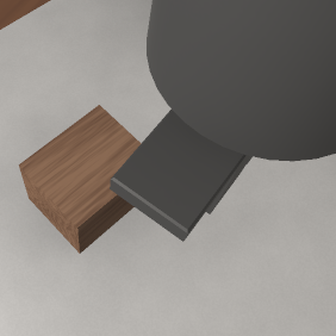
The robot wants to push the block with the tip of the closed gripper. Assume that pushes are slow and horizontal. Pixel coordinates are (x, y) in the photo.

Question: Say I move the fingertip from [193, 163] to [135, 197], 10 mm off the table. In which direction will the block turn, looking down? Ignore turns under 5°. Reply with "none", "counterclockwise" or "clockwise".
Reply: clockwise
